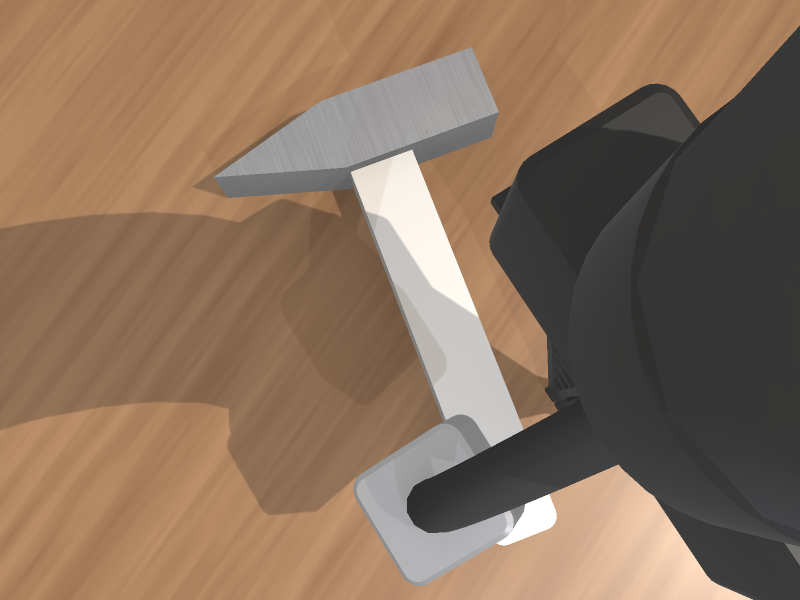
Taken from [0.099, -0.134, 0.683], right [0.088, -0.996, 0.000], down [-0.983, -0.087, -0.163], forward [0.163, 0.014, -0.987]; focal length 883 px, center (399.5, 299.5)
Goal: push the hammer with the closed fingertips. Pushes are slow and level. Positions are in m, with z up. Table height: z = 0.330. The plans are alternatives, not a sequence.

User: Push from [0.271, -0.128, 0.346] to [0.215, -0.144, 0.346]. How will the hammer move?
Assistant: It slides, and turns clockwise by about 40° (seen from above).

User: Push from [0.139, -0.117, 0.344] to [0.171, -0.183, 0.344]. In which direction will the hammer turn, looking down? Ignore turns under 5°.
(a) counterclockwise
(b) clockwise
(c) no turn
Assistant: a

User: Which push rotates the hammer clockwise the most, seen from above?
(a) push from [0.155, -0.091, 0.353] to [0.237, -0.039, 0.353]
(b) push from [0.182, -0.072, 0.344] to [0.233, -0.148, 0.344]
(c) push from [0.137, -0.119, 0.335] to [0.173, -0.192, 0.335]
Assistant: (a)
